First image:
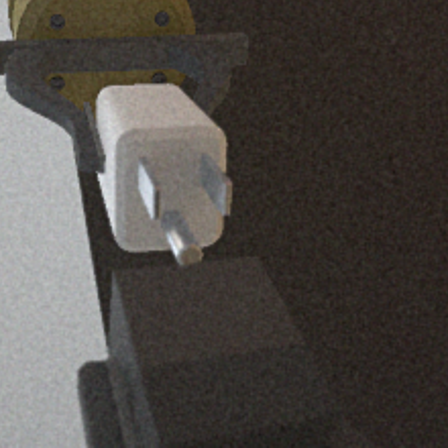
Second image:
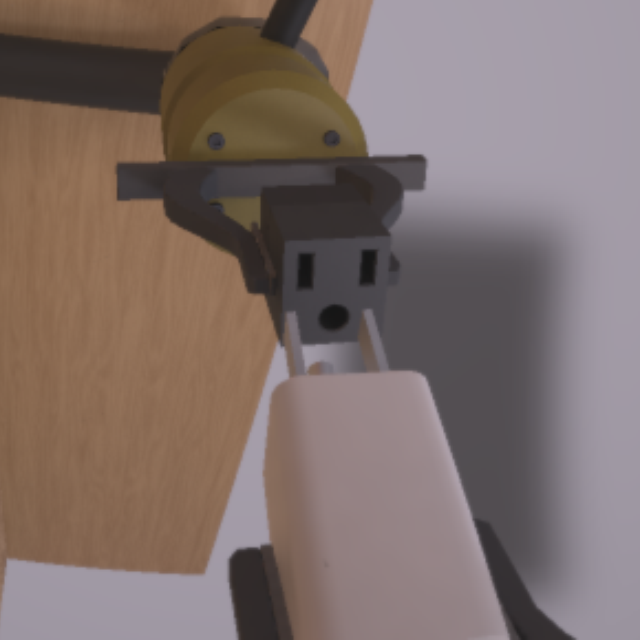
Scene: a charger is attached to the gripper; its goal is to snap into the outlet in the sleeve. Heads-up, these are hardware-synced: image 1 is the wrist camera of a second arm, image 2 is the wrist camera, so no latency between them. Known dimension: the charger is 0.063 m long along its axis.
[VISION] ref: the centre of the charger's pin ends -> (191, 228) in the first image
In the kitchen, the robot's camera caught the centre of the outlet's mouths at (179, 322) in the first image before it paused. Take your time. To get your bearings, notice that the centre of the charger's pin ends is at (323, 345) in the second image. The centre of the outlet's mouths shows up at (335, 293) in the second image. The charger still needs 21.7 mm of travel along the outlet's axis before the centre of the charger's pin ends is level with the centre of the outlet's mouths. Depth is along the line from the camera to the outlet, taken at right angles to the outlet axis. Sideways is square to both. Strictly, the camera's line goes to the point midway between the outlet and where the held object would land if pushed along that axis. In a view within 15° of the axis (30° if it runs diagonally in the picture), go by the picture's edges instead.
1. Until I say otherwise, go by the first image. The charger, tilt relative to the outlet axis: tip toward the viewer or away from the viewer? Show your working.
Tip at (191, 228)
50 mm back along its center line: (147, 147)
If it were straight, that would be at (137, 106)
The difference has a component of 39.2 px away from the viewer
At about 3.5 px/mm, that's 39.2 / 3.5 = 11.2 mm
Its tail end leans asin(11.2 / 50) = 13° that way, so its tip points toward the viewer
Final answer: toward
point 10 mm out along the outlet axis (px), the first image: (165, 281)
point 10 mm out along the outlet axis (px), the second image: (348, 317)
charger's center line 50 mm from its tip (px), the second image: (378, 610)
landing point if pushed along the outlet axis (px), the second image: (299, 287)
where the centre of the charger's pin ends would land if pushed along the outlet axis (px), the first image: (227, 308)
